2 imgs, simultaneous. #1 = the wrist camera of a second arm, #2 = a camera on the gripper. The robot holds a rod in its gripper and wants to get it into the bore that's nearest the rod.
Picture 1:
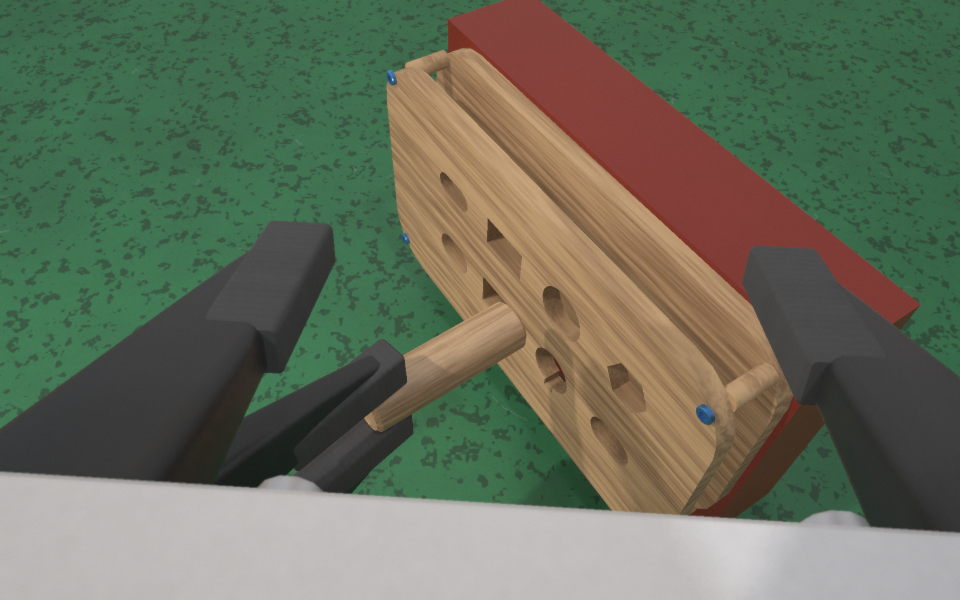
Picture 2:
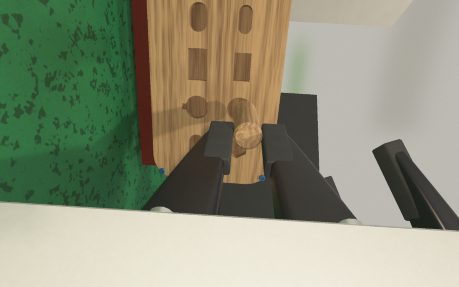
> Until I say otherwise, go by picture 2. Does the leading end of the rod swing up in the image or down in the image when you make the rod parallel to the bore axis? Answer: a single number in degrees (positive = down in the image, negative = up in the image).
3

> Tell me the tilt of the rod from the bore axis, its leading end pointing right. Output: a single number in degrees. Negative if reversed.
-1

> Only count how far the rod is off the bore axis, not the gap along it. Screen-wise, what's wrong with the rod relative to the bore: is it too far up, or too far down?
It's too far up on the screen.

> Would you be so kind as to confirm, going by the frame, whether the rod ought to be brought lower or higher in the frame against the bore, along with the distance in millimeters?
Lower, 2.0 mm
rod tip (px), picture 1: (512, 323)
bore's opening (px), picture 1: (560, 314)
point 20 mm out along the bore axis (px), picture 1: (491, 351)
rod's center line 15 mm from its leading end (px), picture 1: (460, 353)
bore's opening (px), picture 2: (239, 109)
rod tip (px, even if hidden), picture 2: (244, 111)
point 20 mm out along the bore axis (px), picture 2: (238, 117)
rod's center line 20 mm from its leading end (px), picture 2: (246, 122)
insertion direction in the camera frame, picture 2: [0.05, -0.33, 0.94]
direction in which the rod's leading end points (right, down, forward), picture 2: [0.02, -0.38, 0.92]
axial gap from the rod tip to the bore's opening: 1.27 cm
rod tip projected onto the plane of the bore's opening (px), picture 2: (244, 106)
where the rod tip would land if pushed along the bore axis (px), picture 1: (556, 300)

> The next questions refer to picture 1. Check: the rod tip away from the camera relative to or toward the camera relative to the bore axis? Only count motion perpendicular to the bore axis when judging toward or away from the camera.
toward

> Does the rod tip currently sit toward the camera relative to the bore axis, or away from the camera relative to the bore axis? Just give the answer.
toward
